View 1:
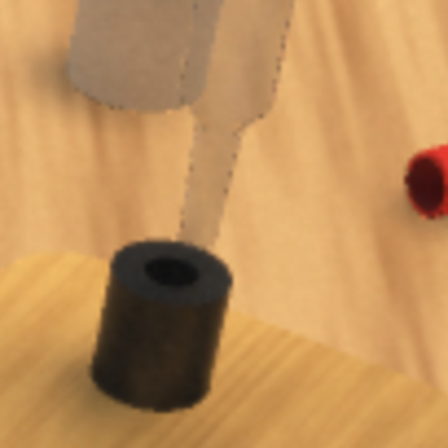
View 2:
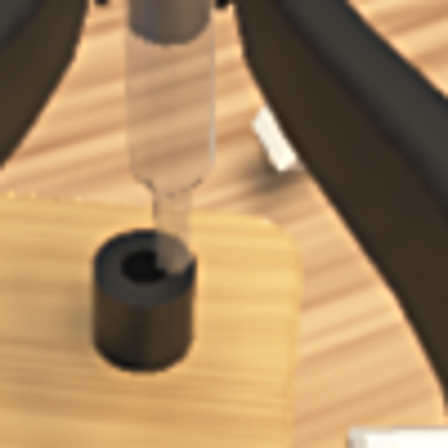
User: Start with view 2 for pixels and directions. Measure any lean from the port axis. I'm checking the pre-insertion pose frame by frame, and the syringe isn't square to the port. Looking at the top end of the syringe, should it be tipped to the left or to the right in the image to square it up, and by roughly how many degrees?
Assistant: To the right, about 2°
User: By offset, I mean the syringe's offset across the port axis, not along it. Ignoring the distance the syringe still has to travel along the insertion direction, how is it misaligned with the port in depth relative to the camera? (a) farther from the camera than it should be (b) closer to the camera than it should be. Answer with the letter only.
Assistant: b
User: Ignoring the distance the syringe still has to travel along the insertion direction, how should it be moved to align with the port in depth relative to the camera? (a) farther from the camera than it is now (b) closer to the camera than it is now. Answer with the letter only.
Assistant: a
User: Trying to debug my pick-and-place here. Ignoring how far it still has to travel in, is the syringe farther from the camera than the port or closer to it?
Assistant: Closer
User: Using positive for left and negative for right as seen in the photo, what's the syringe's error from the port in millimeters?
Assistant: -4 mm
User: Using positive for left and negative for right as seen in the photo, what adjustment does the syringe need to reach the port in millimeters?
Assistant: +4 mm
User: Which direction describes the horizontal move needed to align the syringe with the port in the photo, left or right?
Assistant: Left
